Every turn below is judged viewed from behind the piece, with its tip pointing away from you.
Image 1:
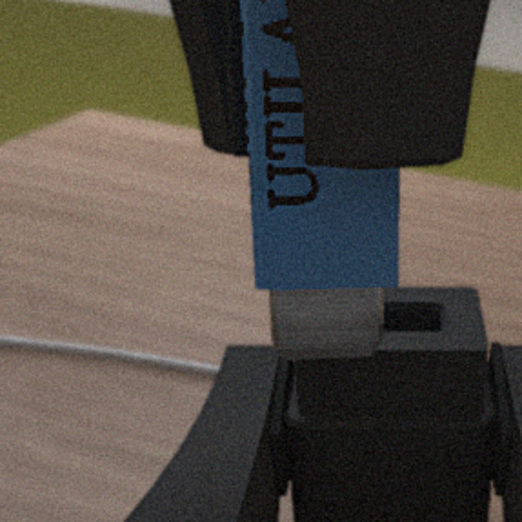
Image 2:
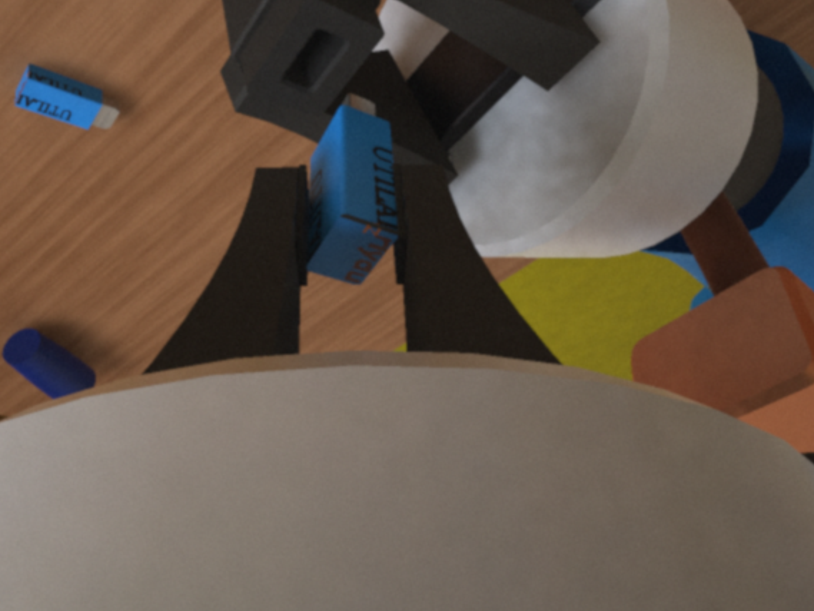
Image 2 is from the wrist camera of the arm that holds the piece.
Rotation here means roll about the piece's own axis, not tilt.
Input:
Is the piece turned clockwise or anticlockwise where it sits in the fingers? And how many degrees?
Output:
26° clockwise
